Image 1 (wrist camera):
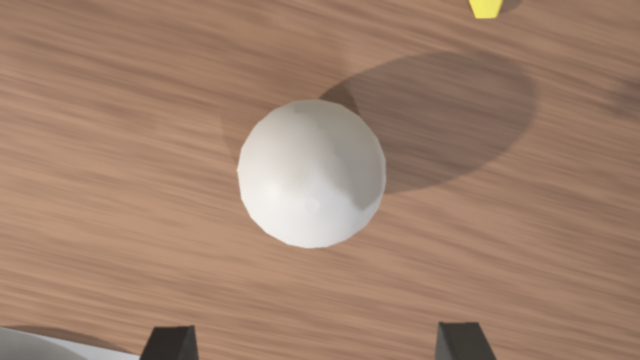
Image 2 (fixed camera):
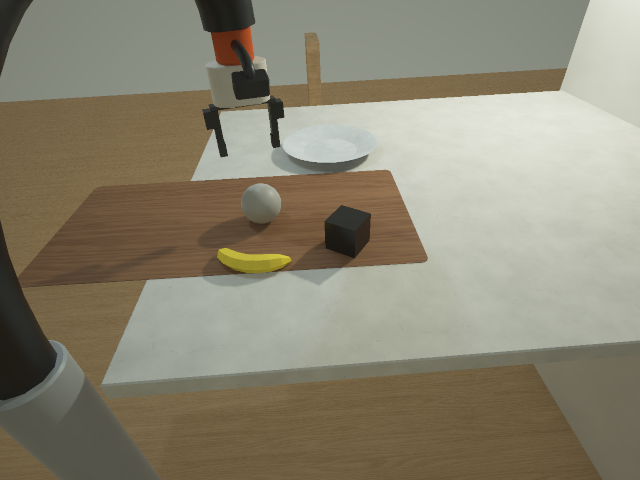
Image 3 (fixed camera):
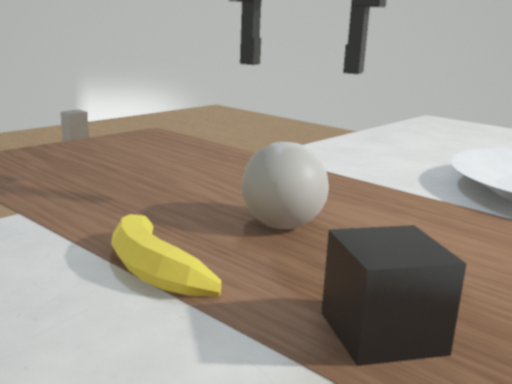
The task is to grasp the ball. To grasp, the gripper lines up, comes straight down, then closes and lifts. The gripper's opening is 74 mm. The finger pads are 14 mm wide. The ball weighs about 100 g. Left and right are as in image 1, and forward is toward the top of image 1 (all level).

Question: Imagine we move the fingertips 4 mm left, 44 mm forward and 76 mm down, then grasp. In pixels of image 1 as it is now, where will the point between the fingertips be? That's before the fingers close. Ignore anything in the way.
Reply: [306, 133]

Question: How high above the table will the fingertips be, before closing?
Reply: 48 mm

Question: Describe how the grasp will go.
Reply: It slips out of the fingers as they lift.

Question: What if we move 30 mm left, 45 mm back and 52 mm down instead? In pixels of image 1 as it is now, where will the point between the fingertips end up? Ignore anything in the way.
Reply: [249, 339]

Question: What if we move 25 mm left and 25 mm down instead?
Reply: [245, 293]

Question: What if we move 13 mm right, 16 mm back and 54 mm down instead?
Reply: [346, 281]

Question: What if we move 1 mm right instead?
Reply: [320, 340]
